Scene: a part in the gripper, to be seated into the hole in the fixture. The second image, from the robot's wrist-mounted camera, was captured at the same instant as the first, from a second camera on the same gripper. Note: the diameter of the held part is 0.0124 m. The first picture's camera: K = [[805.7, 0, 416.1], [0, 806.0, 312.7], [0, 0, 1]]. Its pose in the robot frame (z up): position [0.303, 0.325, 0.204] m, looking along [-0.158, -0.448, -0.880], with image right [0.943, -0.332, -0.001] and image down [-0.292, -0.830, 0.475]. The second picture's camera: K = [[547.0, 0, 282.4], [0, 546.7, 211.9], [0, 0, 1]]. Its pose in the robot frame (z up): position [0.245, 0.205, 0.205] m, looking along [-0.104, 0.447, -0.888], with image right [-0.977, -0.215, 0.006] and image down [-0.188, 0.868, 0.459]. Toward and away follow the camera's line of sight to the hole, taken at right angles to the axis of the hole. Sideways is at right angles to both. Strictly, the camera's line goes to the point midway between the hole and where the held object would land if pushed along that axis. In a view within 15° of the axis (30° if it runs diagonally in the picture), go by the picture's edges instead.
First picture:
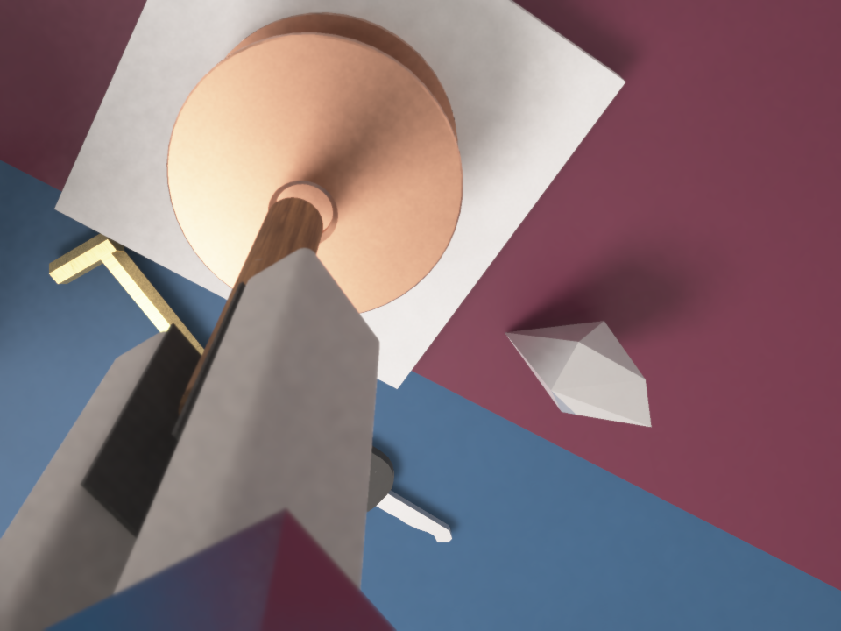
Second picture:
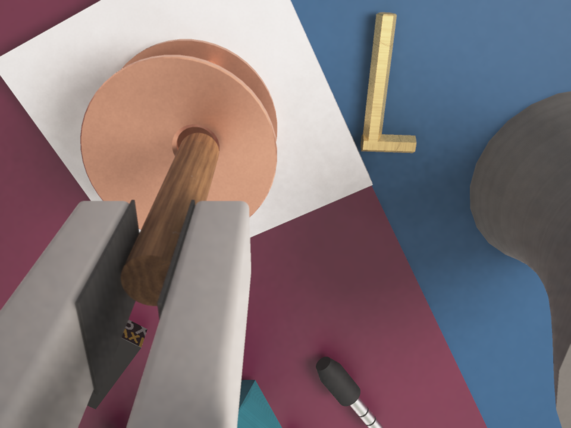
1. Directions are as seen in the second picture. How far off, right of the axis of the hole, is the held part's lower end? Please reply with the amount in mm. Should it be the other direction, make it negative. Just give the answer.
1.6
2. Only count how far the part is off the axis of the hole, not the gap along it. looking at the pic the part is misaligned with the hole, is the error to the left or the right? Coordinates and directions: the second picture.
to the right
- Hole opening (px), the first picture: (303, 214)
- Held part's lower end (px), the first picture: (294, 224)
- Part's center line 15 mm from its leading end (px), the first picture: (284, 252)
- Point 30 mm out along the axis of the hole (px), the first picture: (282, 273)
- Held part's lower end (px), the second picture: (199, 151)
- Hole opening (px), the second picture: (195, 147)
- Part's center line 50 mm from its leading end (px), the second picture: (170, 229)
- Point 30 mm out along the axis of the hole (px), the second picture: (180, 185)
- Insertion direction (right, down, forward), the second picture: [-0.01, -0.46, 0.89]
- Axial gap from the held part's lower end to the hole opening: 4.0 mm
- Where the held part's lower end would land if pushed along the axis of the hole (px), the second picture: (201, 147)
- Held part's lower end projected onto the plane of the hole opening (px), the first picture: (296, 217)
